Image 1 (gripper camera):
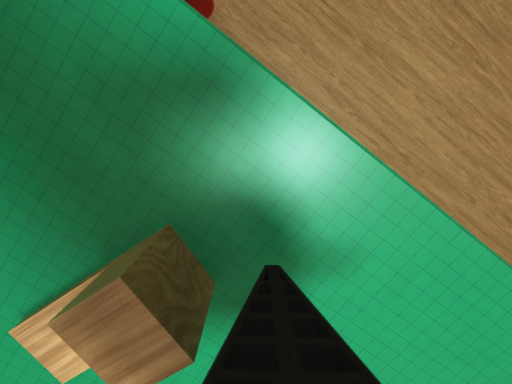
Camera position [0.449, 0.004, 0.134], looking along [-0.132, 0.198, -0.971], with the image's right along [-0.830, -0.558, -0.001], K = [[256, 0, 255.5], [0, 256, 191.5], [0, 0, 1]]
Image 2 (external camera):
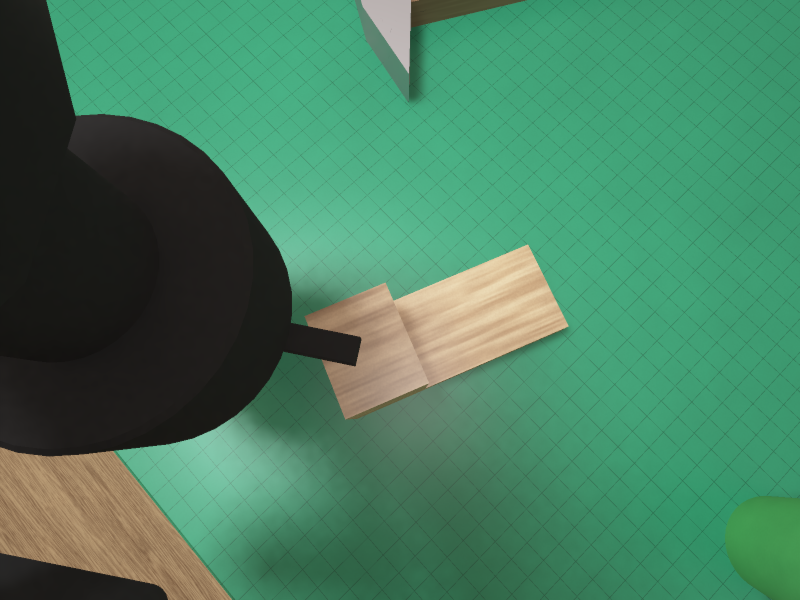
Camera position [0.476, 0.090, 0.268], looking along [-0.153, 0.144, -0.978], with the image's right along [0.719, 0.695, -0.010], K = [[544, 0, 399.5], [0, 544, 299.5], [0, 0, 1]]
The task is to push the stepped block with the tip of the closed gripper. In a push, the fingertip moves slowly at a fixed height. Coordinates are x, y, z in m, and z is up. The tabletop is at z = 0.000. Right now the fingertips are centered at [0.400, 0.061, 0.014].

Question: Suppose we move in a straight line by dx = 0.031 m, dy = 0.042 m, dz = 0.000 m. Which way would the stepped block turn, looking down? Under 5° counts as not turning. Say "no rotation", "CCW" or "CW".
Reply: CW
